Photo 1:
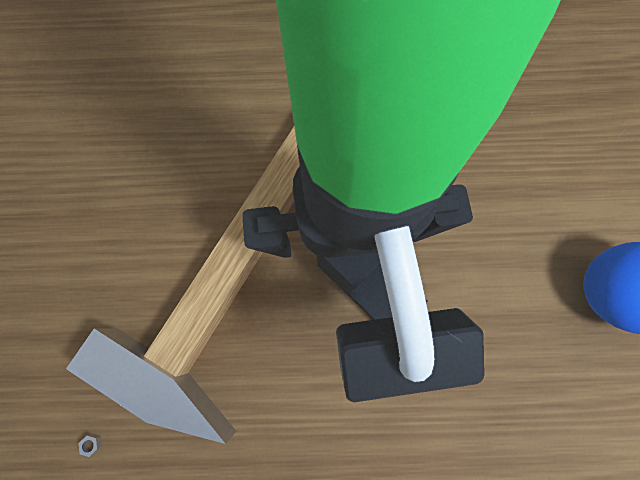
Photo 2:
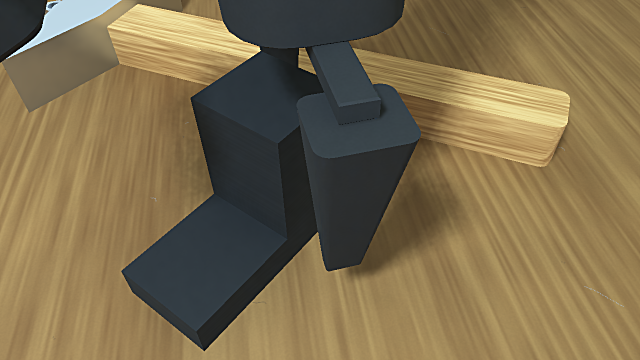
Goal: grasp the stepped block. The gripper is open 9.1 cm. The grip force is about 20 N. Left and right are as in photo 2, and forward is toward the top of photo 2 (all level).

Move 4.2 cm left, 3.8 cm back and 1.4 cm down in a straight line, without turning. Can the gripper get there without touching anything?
Yes.
